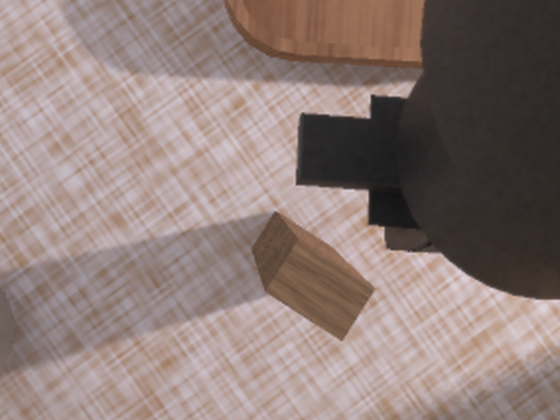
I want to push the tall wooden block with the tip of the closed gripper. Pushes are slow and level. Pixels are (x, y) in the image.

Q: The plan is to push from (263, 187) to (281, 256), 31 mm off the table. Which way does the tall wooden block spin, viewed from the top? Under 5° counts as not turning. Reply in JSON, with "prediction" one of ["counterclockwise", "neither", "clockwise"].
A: {"prediction": "counterclockwise"}
